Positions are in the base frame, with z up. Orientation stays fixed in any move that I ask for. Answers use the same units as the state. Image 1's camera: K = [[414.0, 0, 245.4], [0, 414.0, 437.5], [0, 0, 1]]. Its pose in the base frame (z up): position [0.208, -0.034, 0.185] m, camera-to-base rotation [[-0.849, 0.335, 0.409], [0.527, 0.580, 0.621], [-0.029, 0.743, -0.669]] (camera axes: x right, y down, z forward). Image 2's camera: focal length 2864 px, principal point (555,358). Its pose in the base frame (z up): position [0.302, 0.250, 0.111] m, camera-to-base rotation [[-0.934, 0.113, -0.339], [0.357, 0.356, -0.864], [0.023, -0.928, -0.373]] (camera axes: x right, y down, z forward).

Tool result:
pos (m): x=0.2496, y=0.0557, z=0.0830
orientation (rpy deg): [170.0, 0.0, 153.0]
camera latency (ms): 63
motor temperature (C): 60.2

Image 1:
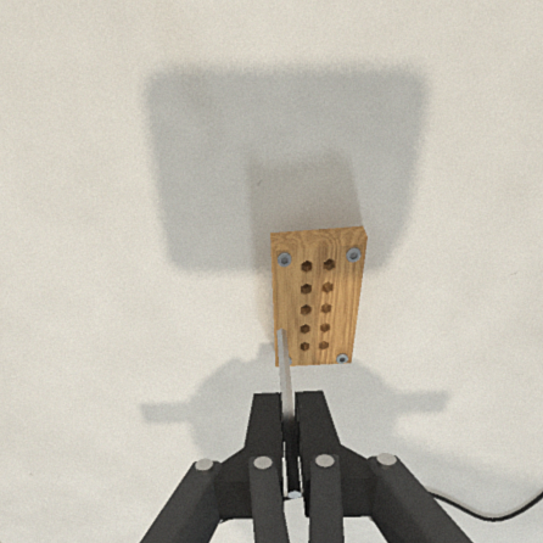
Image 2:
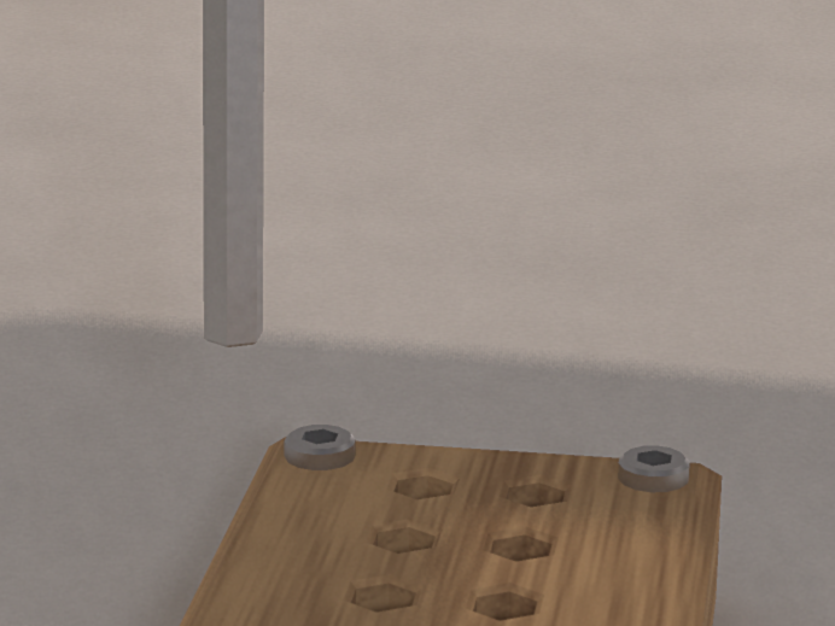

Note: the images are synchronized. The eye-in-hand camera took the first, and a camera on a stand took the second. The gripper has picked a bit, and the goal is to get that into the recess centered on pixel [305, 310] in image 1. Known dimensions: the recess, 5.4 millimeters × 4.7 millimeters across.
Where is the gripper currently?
x=0.2496, y=0.0557, z=0.0830

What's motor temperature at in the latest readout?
60.2 C
